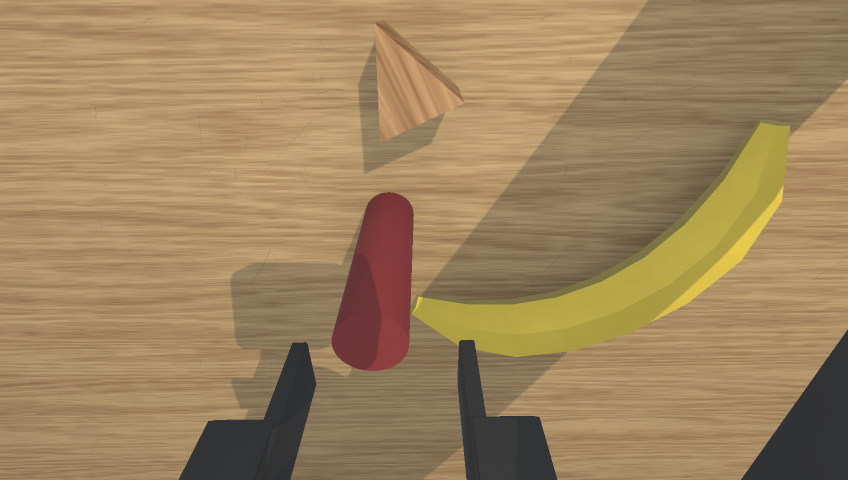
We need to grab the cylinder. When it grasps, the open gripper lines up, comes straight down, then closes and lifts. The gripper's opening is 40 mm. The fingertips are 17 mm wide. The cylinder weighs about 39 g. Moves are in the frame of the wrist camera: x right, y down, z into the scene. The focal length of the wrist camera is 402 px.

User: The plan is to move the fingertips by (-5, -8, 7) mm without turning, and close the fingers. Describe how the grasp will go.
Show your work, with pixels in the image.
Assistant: Open fingertips: (300, 328) and (437, 326)
Their height above the table: 96 mm
Way in: clear.
Between the pads: nothing. They close 5 mm short of it.
Answer: The fingers miss it, and close on air.

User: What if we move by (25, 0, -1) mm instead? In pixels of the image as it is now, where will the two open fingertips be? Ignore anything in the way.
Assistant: (403, 363) and (549, 361)

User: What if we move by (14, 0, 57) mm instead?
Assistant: (383, 320) and (479, 319)
